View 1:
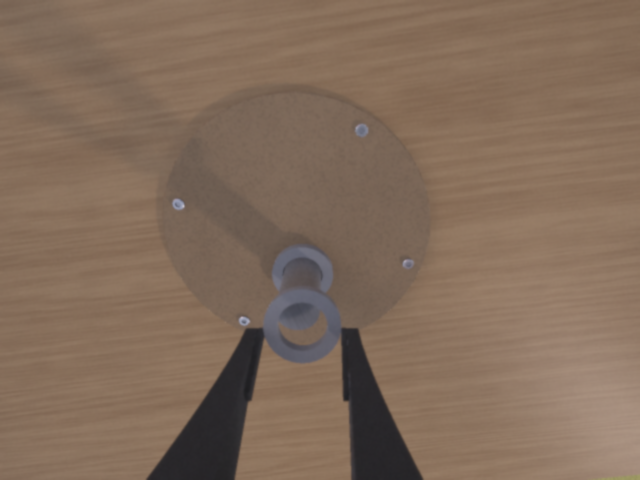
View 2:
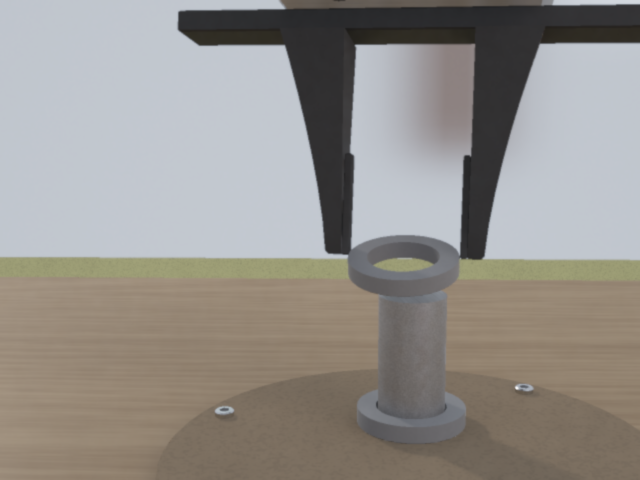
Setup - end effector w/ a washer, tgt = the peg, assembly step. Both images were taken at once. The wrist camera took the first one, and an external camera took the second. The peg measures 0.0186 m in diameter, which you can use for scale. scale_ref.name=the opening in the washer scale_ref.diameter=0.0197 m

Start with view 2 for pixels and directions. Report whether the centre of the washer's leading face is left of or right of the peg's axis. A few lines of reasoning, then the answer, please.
Leading end at x=403, y=272, peg at x=412, y=294
Gap along the axis ≈ 5.7 mm
Pushed straight on, it lands at x=403, y=292
Its miss has a component of 9.5 px left
Scale that way ≈ 3.68 px/mm
Offset = 9.5 / 3.68 = 2.6 mm
Answer: Left
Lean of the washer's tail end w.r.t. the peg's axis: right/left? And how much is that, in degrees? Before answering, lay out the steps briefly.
Leading end at x=403, y=272
10 mm back along its center line: x=402, y=238
If it were straight, that would be at x=403, y=236
The difference has a component of 0.9 px left
At about 3.73 px/mm, that's 0.9 / 3.73 = 0.2 mm
Its tail end leans asin(0.2 / 10) = 1° that way, so its leading end points right
Answer: Left, 1°
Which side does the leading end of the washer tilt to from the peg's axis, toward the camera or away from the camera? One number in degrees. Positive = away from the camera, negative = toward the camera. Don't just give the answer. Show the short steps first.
If it were straight, the washer would be seen about 77° from end-on
It's seen about 65° from end-on
Its tail end leans 77 - 65 = 12° toward the camera, so its leading end points away from the camera
Answer: 12
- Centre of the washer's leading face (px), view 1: x=303, y=321
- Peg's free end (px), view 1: x=297, y=311
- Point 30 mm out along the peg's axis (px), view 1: x=290, y=361
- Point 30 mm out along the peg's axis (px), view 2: x=414, y=184
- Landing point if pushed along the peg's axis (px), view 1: x=303, y=313
